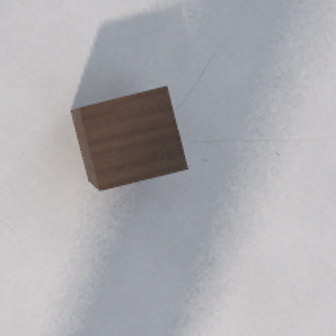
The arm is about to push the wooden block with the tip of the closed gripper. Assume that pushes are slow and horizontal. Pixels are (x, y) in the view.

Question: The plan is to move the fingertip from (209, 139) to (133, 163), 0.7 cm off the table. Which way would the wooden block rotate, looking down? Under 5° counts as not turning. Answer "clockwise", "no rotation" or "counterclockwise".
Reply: clockwise
